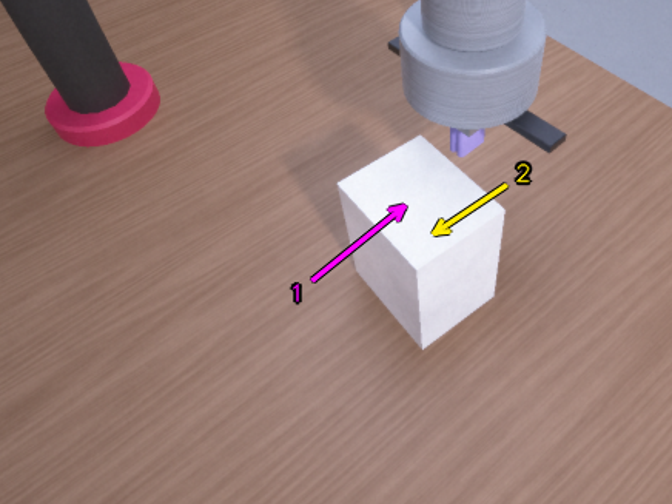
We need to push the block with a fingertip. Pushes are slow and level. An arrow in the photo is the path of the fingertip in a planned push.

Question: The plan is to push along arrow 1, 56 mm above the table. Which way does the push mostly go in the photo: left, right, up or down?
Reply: right

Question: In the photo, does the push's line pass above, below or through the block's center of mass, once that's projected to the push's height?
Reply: Above it

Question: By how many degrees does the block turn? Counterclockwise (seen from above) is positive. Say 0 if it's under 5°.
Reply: -25
